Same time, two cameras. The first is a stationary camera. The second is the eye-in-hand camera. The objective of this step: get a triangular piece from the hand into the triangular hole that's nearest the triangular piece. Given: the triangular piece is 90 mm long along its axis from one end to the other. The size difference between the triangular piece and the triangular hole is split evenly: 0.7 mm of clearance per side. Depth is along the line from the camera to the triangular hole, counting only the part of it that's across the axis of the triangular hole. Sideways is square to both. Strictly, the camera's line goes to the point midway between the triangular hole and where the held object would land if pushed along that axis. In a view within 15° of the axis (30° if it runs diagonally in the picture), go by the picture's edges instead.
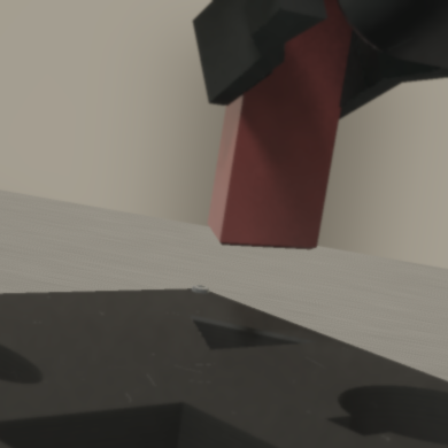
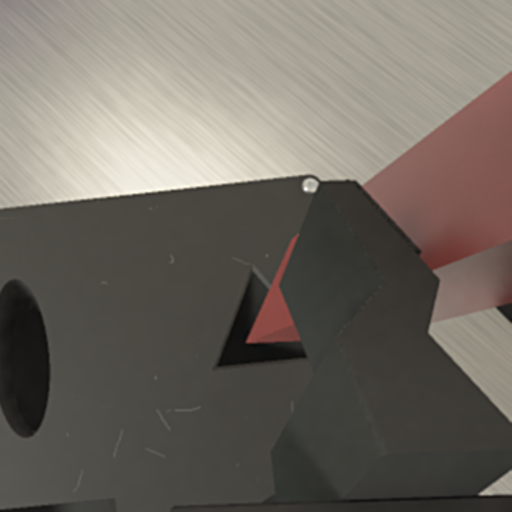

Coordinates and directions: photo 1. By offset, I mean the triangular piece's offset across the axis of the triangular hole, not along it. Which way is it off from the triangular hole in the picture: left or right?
Left
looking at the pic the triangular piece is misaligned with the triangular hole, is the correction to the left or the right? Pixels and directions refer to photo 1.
to the right
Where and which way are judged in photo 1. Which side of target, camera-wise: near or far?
Far.
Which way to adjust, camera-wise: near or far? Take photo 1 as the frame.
Near.
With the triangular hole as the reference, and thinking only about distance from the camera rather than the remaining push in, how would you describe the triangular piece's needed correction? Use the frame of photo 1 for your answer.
Closer to the camera
